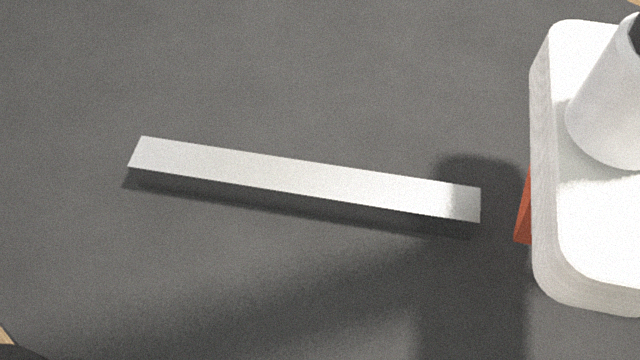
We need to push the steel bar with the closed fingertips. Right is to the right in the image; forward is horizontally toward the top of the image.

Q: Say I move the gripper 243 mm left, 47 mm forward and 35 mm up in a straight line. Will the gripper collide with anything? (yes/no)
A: yes
